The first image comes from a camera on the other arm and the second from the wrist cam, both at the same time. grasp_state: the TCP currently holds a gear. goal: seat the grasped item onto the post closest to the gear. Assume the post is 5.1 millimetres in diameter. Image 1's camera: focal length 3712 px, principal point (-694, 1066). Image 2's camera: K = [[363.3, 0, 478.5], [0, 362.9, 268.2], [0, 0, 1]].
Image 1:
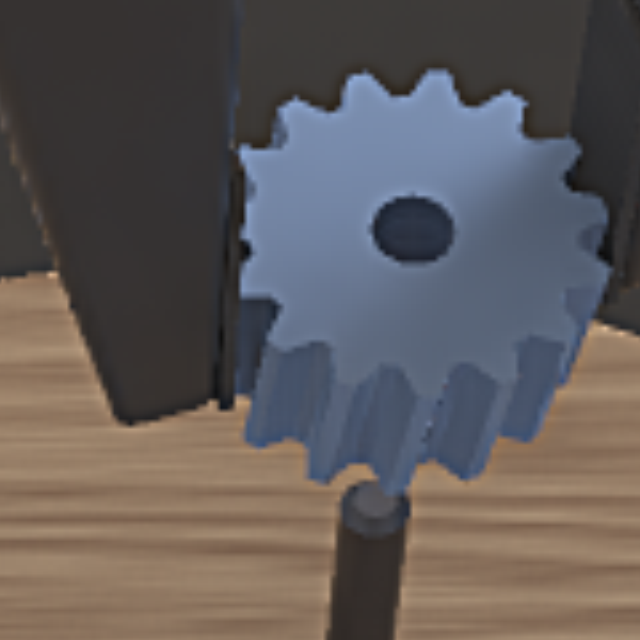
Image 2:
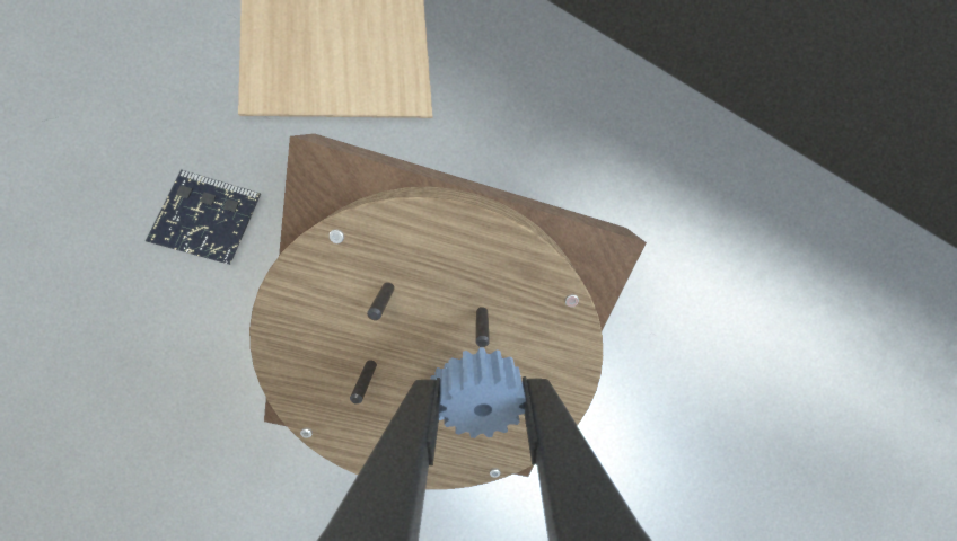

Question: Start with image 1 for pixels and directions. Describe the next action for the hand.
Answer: Tilt the gear's back end 6 degrees left and 5 degrees farther from the camera, pivoting on its leading end. Move the gear 0.8 mm right. Then slide it straight on.
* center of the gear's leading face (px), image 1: (381, 333)
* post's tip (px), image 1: (375, 499)
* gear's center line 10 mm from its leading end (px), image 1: (407, 249)
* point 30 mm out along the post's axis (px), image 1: (406, 228)
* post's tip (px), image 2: (482, 343)
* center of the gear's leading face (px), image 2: (480, 378)
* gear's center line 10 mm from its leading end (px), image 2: (482, 404)
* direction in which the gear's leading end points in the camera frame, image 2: [-0.06, -0.49, 0.87]
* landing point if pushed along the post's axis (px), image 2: (480, 343)
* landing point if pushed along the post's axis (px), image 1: (363, 502)
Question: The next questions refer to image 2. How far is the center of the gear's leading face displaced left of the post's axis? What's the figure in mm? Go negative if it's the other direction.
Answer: +0.9
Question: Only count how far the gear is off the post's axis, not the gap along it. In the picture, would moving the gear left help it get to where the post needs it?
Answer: No
